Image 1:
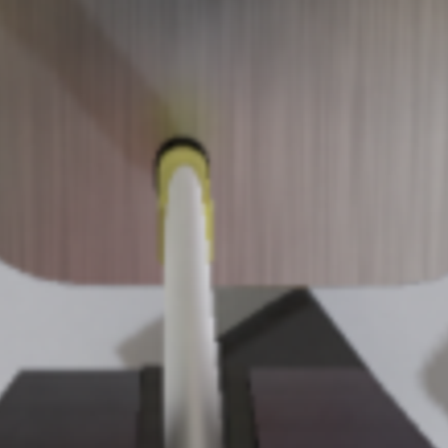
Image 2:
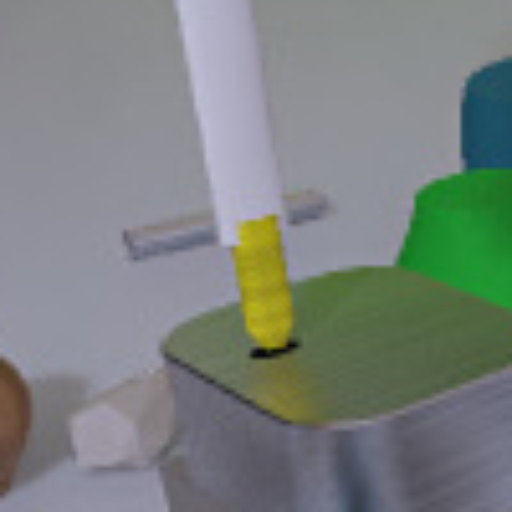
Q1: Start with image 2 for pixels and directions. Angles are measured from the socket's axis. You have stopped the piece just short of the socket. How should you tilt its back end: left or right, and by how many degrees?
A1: Left, 2°
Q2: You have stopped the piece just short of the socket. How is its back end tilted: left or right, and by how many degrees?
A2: Right, 2°
